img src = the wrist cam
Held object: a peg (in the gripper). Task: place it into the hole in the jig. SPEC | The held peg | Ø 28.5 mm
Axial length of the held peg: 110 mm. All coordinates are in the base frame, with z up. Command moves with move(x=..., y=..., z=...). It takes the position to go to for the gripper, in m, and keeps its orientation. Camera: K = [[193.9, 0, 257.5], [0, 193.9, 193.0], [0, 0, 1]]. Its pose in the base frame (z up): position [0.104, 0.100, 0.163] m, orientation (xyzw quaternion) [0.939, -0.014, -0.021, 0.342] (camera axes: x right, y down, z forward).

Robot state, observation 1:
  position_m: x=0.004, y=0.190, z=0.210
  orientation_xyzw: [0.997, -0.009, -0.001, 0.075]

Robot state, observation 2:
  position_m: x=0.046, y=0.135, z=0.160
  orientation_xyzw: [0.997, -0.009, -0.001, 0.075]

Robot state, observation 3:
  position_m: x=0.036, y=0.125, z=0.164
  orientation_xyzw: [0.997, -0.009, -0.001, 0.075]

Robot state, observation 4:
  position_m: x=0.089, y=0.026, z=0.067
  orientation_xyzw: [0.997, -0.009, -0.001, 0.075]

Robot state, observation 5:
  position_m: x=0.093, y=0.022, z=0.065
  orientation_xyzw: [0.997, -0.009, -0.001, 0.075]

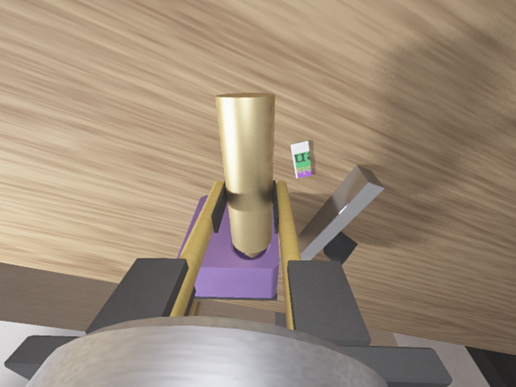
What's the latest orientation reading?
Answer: [0.997, -0.009, -0.001, 0.075]
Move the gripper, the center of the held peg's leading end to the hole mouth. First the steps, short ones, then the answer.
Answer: Now at x=0.093, y=0.022, z=0.065
Move by x=-0.003, y=-0.002, z=-0.012
x: 0.093 - 0.003 = 0.090
y: 0.022 - 0.002 = 0.020
z: 0.065 - 0.012 = 0.053
=> move(x=0.090, y=0.020, z=0.053)
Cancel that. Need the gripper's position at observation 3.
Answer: x=0.036, y=0.125, z=0.164
